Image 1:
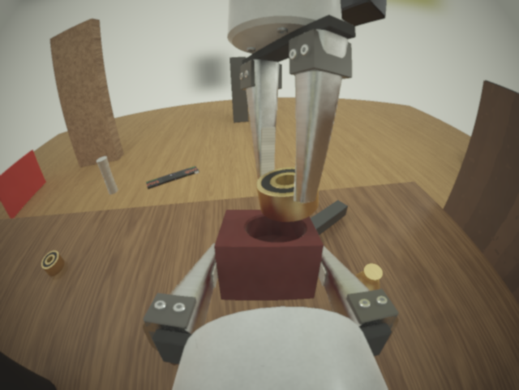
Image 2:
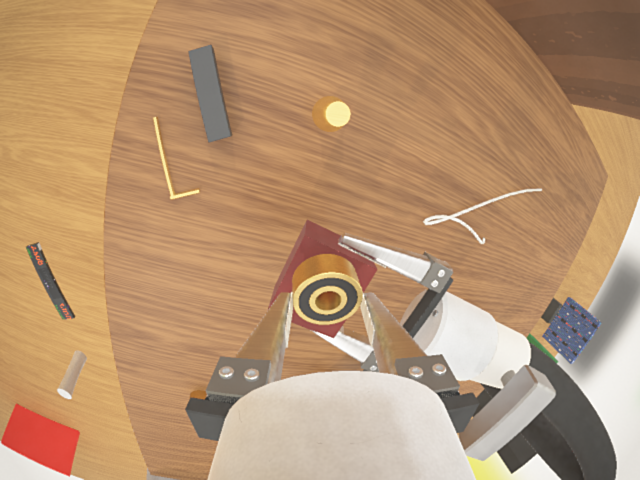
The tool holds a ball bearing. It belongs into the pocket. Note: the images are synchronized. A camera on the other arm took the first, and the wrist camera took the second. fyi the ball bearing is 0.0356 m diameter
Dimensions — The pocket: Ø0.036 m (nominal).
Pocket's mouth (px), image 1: (275, 226)
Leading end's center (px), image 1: (289, 203)
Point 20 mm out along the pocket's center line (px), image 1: (276, 194)
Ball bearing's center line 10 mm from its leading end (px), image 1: (287, 189)
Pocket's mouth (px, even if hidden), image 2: (325, 286)
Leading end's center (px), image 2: (324, 281)
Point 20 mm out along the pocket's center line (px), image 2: (326, 303)
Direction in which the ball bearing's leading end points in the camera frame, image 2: [-0.10, -0.50, 0.86]
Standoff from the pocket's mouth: 12.2 mm
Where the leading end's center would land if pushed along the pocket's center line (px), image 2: (324, 272)
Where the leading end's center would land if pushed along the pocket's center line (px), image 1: (288, 222)
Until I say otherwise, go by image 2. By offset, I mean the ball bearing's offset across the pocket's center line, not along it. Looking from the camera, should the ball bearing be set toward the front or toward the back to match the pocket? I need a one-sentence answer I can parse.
It should be set toward the back.
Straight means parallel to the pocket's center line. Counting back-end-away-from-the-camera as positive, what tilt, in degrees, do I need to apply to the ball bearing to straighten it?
-13 degrees
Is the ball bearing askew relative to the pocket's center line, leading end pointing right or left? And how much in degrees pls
Left, 5°
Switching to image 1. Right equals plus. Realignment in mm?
-7.7 mm
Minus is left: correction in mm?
-7.7 mm
